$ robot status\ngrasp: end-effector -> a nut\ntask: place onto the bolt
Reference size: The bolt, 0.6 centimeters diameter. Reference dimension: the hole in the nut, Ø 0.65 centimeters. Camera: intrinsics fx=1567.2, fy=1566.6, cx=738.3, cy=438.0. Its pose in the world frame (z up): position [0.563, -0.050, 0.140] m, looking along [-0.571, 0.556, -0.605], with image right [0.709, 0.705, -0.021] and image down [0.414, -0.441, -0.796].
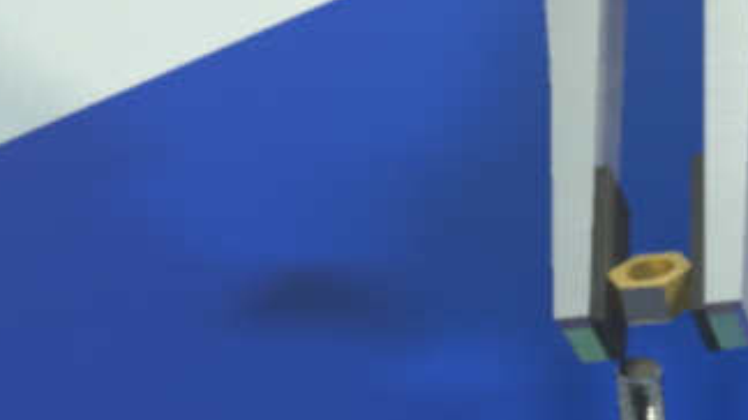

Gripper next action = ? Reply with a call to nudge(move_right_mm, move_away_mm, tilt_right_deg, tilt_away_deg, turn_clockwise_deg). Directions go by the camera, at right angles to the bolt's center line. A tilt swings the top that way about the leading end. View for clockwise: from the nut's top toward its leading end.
nudge(-2.9, -1.2, 7, -8, 0)

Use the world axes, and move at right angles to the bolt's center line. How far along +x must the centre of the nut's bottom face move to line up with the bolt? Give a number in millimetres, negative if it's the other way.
-1.0

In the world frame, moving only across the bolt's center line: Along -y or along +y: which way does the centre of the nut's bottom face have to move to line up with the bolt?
-y

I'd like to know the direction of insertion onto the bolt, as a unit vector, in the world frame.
[0.00, 0.00, -1.00]

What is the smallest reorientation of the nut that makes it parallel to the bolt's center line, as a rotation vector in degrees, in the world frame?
[0, 11, 0]

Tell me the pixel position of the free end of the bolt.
(638, 368)

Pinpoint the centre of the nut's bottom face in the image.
(657, 306)

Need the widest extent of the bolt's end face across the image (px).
45 px

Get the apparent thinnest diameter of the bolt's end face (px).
25 px

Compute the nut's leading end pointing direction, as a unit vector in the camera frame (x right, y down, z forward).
[0.16, 0.86, 0.49]

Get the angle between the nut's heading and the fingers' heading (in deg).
55.0 degrees

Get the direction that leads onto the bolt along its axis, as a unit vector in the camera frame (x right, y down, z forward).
[0.02, 0.80, 0.60]

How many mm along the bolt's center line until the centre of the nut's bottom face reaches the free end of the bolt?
8.4 mm

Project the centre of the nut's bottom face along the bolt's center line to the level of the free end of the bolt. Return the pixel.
(660, 361)
